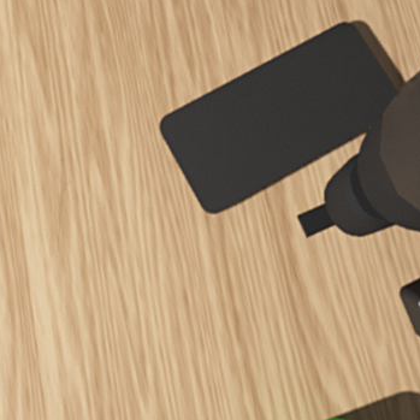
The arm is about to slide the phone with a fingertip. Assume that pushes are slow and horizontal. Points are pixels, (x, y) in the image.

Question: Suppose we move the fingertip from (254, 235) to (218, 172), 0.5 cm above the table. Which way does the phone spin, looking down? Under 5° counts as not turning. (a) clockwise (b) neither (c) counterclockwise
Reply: a
